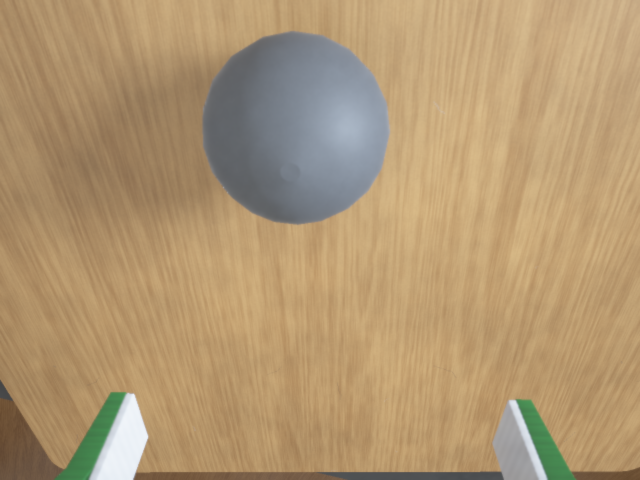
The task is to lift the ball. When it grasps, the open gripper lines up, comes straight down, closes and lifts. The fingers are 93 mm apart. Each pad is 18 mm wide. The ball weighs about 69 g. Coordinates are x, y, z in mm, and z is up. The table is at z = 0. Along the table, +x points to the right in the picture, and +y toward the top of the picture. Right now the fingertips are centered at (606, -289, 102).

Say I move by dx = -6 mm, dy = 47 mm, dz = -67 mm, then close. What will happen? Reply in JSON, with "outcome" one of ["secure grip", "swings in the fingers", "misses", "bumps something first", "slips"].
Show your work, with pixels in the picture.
Open fingertips: (161, 145) and (448, 149)
Their height above the table: 35 mm
Way in: clear.
The fingers overlap it by 25 mm from their tips.
Width at the pads: 58 mm
Once gripped, the pads press on it about 10° from head-on.
Weight: about 69 g
Center of mass: (296, 132), 4 mm horizontally from the middle of where it's gripped
The pads can hold that.
Answer: {"outcome": "secure grip"}
